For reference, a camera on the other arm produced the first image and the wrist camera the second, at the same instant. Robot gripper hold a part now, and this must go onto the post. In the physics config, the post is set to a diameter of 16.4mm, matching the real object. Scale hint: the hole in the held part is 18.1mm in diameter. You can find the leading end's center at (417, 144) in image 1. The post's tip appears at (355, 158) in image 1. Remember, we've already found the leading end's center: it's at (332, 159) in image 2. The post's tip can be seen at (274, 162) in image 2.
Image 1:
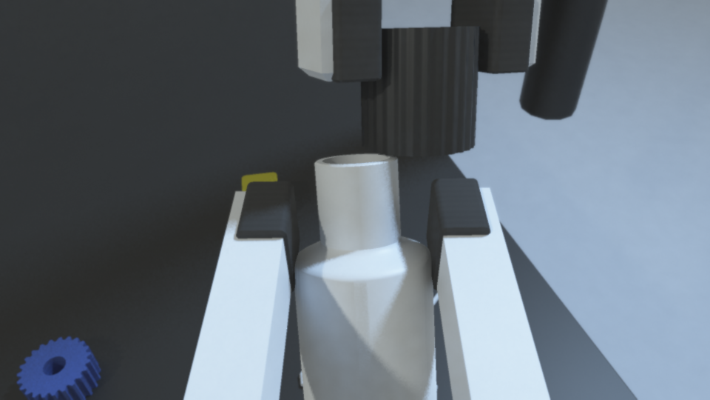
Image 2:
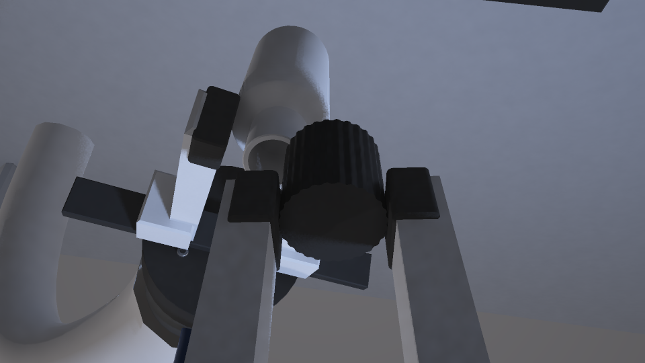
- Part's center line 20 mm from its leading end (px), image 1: (419, 44)
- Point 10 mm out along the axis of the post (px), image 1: (352, 107)
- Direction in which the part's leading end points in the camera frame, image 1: [0.02, 0.95, 0.30]
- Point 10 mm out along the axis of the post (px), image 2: (270, 184)
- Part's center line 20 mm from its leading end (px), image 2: (333, 214)
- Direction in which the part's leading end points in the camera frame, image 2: [0.01, -0.64, 0.77]
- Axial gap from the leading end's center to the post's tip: 1.4 mm
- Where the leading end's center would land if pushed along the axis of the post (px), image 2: (332, 156)
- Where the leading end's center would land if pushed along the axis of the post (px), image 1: (418, 151)
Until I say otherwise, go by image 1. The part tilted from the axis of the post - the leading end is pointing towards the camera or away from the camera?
Away
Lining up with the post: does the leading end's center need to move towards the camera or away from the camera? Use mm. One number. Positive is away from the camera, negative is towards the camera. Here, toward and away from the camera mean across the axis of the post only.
-7.6
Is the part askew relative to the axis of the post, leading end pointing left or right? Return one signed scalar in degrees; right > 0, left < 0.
-2
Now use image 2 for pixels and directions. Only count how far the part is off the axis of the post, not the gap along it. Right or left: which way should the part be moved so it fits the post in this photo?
left
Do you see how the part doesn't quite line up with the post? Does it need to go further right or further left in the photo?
It needs to go further left.
